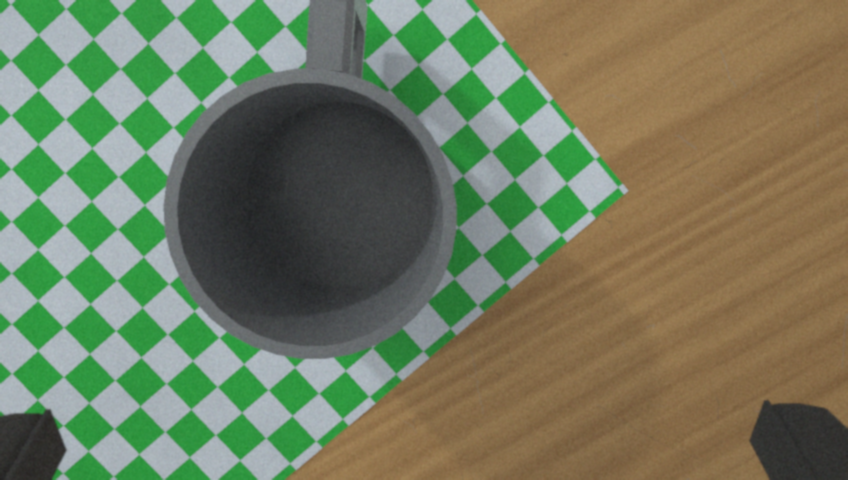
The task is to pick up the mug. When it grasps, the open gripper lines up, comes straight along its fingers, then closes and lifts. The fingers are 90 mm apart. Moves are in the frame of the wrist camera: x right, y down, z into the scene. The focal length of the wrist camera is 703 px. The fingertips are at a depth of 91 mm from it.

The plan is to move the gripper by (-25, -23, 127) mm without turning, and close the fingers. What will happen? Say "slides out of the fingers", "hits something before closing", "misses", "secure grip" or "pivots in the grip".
secure grip
